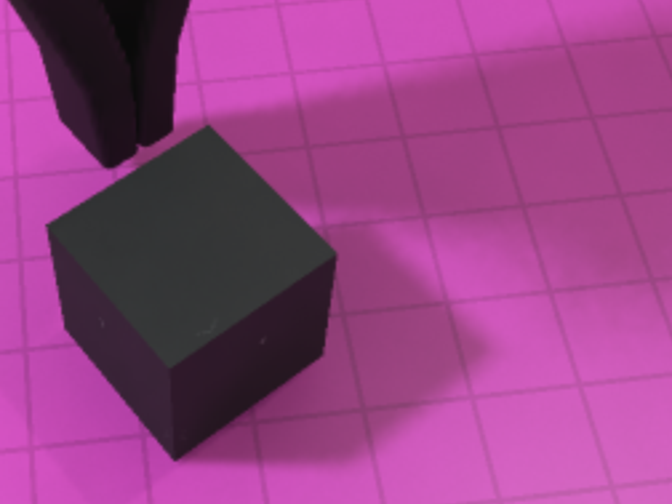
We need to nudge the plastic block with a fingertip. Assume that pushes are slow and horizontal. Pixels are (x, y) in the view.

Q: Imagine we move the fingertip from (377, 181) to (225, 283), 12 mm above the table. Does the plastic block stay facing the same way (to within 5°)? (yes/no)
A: yes
